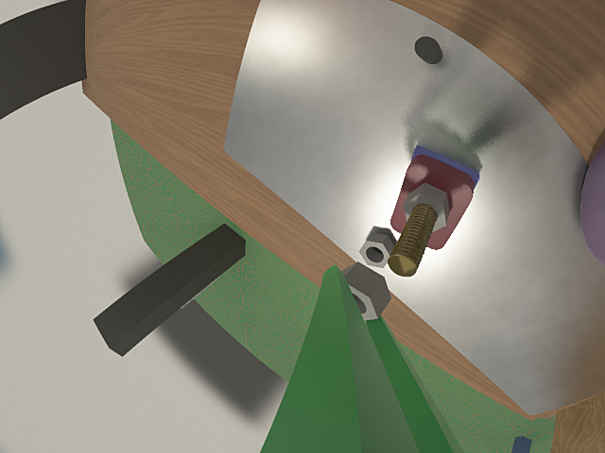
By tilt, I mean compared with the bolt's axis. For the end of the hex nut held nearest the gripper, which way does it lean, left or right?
left
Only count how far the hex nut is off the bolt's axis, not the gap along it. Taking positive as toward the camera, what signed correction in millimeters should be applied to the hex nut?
+13 mm
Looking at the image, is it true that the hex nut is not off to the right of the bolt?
Yes
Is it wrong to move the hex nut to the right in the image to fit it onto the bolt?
No
